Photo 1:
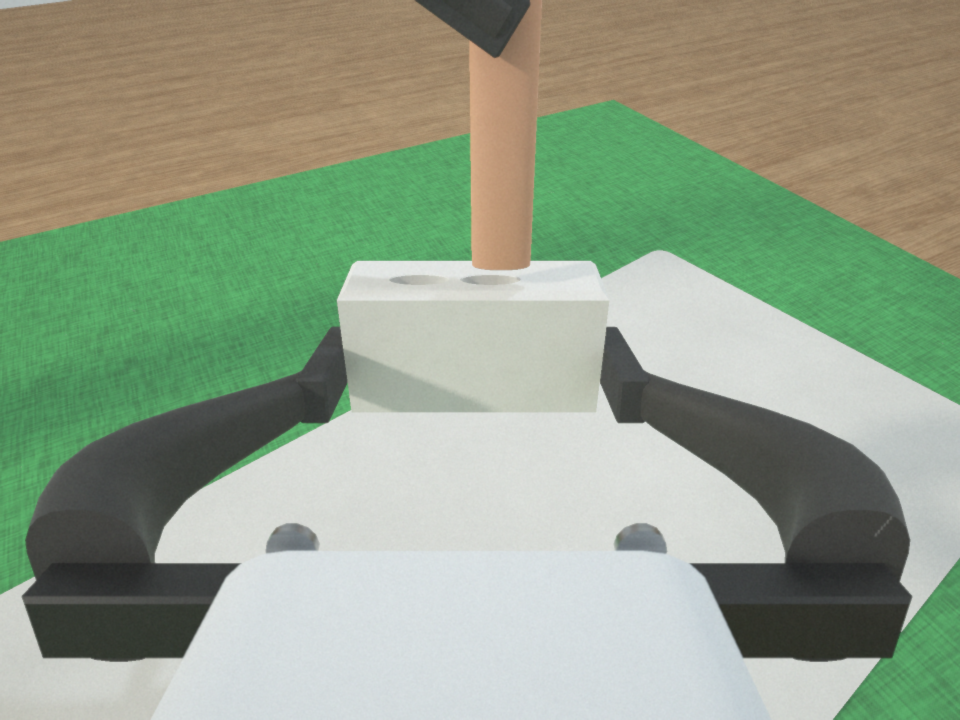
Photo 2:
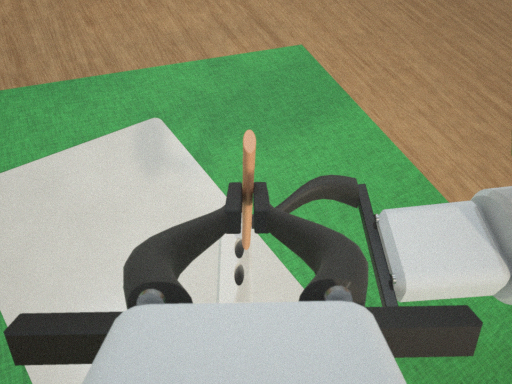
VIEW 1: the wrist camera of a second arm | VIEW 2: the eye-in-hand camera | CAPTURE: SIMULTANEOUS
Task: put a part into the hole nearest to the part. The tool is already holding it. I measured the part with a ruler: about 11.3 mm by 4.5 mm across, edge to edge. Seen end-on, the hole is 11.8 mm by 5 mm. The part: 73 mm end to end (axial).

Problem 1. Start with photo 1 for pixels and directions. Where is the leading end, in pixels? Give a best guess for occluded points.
(501, 266)

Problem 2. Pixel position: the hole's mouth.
(490, 279)

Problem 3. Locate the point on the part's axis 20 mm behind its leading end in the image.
(502, 162)

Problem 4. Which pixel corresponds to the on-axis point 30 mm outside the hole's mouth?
(491, 123)

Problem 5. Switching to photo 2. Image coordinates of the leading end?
(246, 240)

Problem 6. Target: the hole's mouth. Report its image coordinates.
(239, 247)

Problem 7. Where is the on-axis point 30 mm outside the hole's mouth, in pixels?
(236, 217)

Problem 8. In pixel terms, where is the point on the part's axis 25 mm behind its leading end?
(247, 214)

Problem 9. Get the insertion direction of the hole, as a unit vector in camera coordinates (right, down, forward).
[0.00, 0.59, 0.81]

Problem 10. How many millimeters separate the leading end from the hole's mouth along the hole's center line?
4.4 mm

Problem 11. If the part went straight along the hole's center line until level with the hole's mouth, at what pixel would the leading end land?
(246, 244)

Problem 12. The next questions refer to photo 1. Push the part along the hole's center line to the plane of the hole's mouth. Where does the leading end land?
(500, 287)

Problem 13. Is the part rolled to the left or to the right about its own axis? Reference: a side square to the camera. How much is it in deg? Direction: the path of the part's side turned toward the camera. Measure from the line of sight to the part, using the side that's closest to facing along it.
2° right

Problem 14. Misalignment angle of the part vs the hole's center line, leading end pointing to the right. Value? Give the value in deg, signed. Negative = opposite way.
0

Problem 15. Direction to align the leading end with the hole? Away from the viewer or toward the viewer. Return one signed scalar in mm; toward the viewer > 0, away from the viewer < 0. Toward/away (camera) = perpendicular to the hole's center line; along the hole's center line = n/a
-3.7

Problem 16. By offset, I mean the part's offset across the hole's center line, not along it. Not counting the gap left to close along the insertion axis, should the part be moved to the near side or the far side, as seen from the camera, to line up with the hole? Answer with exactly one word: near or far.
far

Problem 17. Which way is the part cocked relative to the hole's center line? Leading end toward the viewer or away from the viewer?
Away

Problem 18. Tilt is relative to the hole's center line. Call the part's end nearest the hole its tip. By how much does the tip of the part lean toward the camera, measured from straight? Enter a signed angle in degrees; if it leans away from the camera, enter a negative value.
-2°

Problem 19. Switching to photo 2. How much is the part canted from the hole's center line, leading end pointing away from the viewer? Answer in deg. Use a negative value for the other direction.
0
